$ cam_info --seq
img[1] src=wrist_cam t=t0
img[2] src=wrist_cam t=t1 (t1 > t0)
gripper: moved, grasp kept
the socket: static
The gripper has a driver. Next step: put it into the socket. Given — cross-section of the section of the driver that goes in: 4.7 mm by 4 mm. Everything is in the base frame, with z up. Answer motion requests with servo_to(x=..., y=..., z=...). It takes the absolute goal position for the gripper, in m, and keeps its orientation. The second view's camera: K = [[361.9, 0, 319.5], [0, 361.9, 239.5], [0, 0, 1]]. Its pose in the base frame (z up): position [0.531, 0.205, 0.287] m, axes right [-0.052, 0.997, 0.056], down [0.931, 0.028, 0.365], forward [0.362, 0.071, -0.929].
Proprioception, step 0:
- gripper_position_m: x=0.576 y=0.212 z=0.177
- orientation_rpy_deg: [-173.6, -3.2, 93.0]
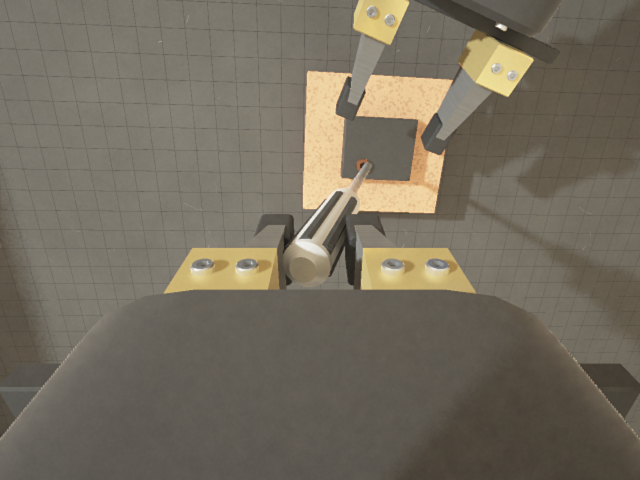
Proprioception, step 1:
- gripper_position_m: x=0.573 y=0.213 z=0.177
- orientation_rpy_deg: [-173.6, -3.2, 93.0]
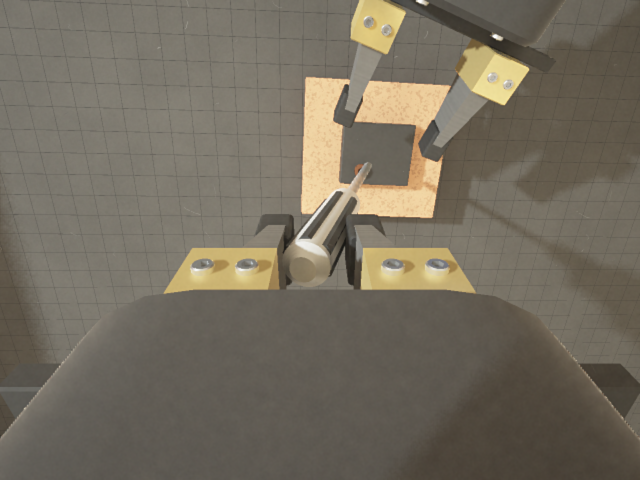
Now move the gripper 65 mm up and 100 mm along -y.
servo_to(x=0.573, y=0.113, z=0.242)
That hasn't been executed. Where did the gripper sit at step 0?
x=0.576 y=0.212 z=0.177
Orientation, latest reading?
[-173.6, -3.2, 93.0]
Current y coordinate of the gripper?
0.213 m
